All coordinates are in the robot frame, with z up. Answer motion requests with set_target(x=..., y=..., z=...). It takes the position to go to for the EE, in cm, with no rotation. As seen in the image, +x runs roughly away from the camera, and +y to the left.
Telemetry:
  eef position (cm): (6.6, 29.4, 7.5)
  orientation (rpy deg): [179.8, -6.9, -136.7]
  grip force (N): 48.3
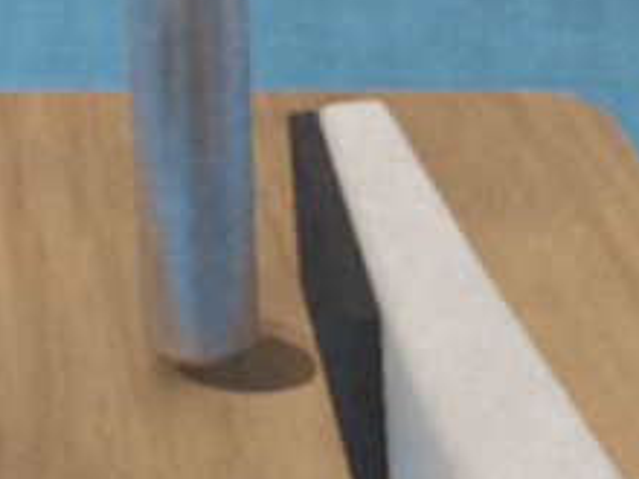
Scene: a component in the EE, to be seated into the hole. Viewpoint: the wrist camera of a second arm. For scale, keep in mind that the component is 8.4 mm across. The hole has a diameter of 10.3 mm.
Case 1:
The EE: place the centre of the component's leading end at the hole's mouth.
set_target(x=6.9, y=29.0, z=7.3)
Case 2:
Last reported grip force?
48.3 N
